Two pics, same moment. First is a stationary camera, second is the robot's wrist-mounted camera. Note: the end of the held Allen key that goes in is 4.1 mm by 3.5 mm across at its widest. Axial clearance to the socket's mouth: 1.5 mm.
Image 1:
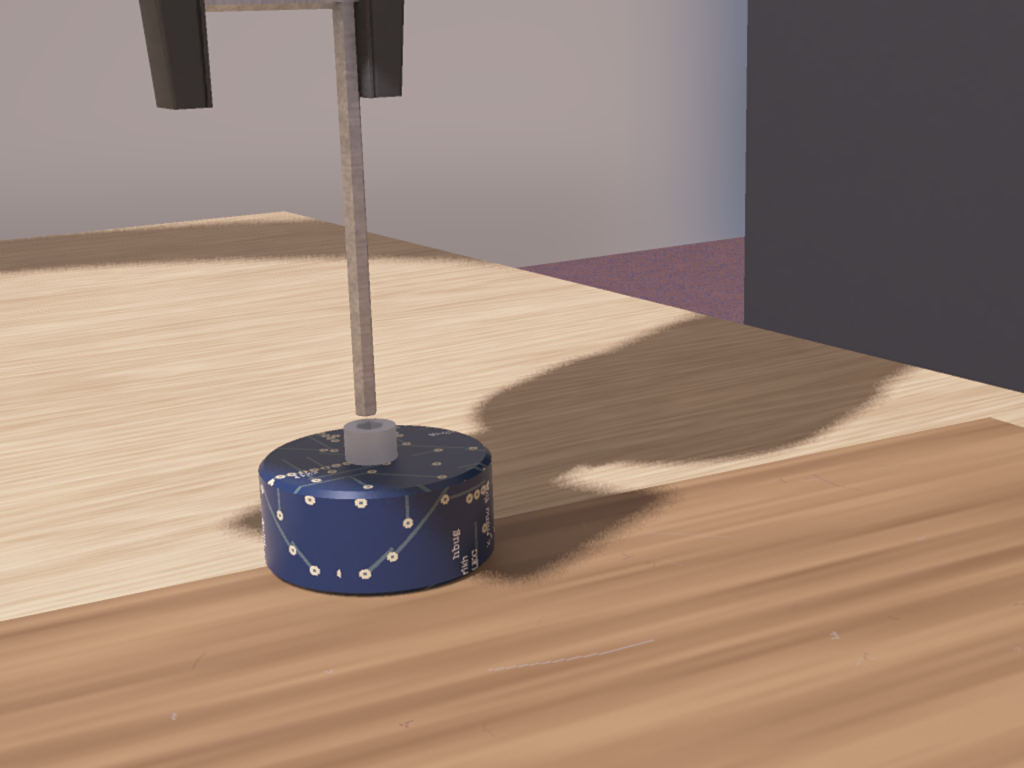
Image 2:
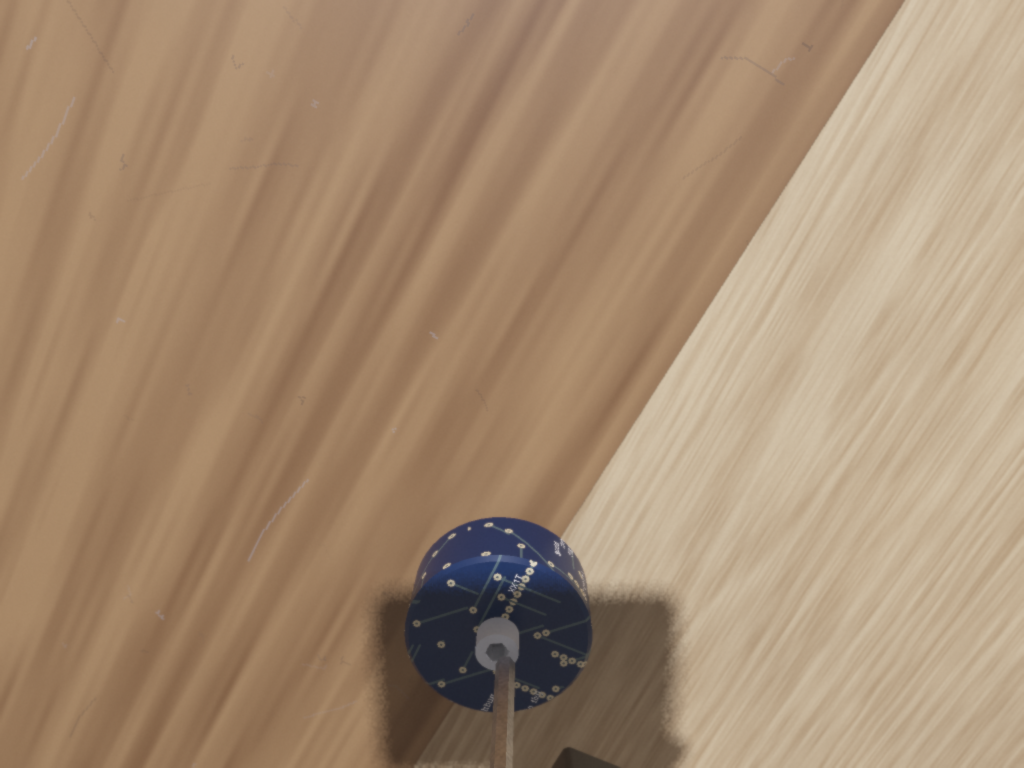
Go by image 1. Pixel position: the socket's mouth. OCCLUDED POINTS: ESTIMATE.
(369, 425)
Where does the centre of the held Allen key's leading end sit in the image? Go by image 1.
(366, 413)
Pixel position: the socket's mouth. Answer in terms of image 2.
(496, 652)
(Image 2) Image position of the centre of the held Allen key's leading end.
(505, 662)
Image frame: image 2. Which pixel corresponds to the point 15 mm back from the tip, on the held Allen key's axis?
(503, 713)
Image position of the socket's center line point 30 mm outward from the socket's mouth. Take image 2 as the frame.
(490, 761)
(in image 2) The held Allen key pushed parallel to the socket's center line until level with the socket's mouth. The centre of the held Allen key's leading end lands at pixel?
(505, 658)
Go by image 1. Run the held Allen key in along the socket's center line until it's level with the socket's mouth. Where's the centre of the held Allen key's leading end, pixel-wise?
(366, 422)
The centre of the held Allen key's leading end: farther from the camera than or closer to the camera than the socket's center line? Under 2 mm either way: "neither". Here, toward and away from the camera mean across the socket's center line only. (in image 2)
neither
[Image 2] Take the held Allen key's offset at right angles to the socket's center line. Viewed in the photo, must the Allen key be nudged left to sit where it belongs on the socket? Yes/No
Yes
